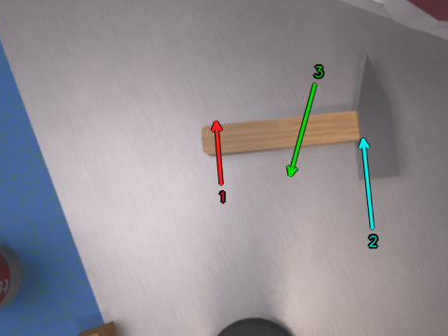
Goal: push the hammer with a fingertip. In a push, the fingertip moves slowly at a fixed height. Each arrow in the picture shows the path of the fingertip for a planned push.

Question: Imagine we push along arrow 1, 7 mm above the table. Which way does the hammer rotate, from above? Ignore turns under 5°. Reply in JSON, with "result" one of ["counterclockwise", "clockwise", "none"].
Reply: {"result": "clockwise"}
